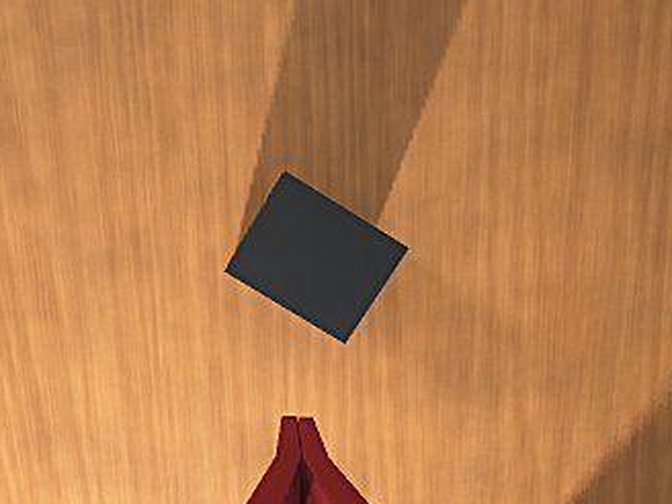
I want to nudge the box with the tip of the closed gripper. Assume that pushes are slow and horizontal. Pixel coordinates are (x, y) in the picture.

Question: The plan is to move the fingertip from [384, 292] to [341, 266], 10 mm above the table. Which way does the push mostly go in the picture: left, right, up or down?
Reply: left

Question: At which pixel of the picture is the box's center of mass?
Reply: [309, 249]

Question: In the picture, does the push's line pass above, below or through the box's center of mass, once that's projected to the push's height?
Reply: Through it

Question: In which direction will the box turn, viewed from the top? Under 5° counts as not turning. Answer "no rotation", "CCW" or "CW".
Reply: no rotation
